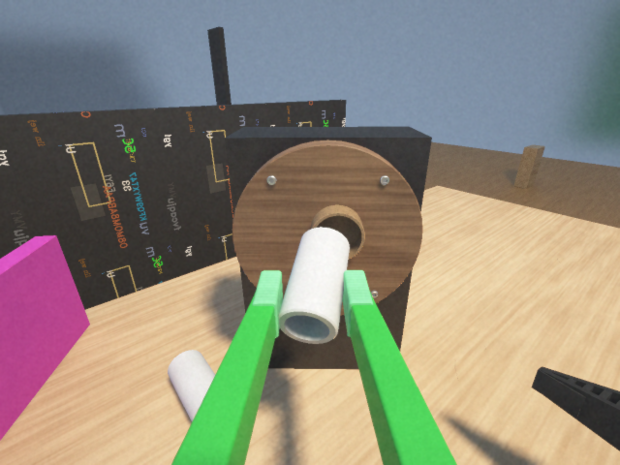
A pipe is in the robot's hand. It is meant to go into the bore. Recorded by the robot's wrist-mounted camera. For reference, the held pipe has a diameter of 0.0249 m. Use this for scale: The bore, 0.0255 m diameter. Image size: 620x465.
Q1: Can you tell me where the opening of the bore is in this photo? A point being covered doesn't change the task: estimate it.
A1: x=337, y=238
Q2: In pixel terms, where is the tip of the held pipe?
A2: x=324, y=245
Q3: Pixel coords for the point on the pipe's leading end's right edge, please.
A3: x=349, y=247
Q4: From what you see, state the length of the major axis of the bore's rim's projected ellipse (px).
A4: 49 px
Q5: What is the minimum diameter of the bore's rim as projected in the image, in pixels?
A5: 44 px
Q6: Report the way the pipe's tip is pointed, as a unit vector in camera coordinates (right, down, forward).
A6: [0.18, -0.68, 0.71]
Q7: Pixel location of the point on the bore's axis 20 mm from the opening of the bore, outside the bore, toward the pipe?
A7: x=339, y=256
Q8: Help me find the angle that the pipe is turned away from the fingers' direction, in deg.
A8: 21.5°
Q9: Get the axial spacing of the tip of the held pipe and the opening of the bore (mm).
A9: 7.1 mm
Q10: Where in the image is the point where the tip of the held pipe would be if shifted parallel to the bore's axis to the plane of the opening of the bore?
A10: x=324, y=239
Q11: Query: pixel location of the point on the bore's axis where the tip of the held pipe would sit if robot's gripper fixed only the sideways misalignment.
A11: x=338, y=244
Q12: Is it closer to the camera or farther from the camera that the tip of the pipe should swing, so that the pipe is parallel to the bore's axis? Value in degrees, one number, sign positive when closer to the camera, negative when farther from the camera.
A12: -17.1
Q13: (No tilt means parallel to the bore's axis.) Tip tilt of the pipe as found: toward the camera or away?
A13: As found, the tip is tilted 17.1° toward the camera.
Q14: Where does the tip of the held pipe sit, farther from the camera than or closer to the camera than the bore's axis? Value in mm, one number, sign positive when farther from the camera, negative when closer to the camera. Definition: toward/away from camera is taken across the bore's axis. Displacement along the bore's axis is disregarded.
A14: +0.3
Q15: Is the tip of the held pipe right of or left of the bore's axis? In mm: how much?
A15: left, 6.8 mm
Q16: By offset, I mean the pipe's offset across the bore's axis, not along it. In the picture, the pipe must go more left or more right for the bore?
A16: More right
